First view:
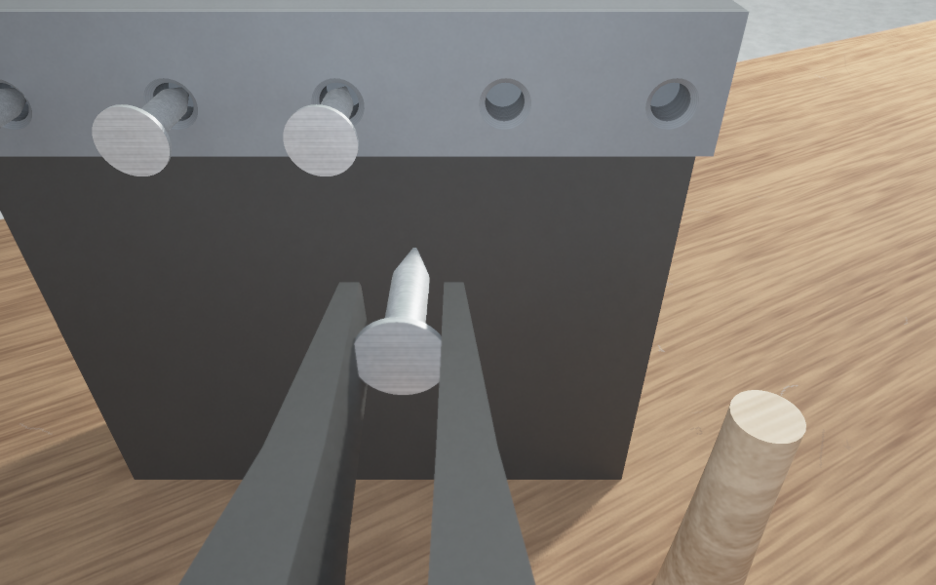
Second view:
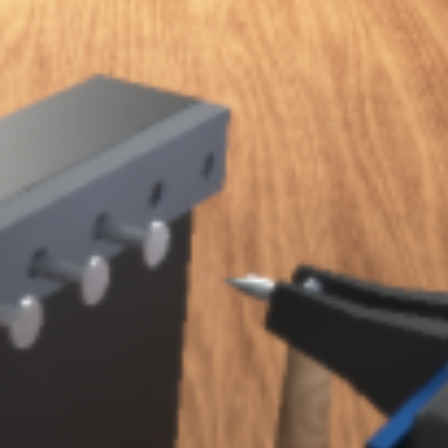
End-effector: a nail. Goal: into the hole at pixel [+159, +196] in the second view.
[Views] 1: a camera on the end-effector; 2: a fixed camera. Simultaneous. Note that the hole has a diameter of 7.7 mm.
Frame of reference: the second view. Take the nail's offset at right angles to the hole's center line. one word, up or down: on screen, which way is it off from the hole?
down
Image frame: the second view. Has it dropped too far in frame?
Yes
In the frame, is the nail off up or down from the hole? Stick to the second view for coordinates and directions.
down
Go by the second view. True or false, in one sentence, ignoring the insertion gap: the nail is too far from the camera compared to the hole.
False, it is not too far from the camera.
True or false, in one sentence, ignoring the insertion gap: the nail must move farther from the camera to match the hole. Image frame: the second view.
True, it must move farther from the camera.
